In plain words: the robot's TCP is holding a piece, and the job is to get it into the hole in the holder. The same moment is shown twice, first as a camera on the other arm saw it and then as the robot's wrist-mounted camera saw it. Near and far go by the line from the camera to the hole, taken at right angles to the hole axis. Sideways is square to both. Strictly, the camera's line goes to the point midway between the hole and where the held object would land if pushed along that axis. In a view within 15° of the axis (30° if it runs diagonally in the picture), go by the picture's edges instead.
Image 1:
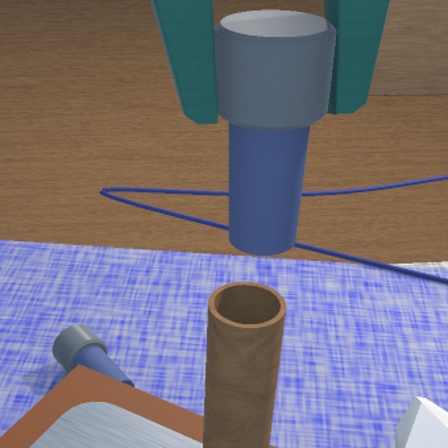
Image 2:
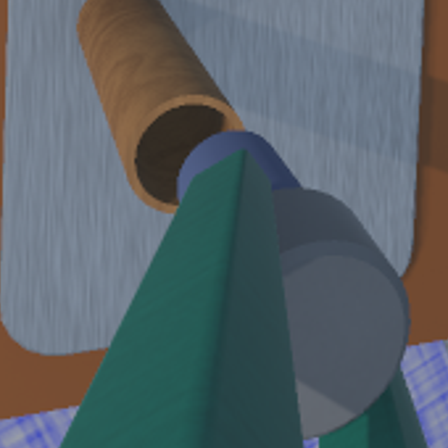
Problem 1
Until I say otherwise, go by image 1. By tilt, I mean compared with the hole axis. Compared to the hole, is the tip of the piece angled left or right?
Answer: Right.
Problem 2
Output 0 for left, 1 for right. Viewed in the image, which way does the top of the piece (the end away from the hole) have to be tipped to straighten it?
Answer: 1
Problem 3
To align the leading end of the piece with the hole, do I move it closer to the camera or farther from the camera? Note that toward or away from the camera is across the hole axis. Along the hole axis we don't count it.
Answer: farther
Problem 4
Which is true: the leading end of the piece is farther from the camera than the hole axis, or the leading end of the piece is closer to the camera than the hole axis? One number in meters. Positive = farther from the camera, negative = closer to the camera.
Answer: -0.0029
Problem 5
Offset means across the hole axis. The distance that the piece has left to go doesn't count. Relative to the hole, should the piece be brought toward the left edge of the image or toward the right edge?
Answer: It should be brought toward the left edge.
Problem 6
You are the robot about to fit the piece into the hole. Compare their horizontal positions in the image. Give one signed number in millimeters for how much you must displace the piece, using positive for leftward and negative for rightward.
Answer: +1.9 mm
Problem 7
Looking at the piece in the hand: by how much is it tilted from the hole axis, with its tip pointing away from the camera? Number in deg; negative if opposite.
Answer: -0.7
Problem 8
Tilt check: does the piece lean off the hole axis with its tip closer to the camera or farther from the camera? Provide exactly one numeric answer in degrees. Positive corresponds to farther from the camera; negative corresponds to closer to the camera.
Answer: -0.7
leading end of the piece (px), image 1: (262, 238)
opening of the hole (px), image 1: (247, 303)
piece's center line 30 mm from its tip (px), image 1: (271, 80)
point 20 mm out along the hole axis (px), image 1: (253, 221)
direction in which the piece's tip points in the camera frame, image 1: [0.00, 0.80, 0.59]
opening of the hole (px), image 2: (187, 154)
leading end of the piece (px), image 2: (230, 180)
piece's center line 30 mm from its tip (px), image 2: (291, 298)
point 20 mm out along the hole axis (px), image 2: (216, 211)
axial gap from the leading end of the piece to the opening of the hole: 0.0180 m
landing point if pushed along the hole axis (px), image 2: (202, 132)
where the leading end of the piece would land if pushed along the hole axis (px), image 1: (255, 312)
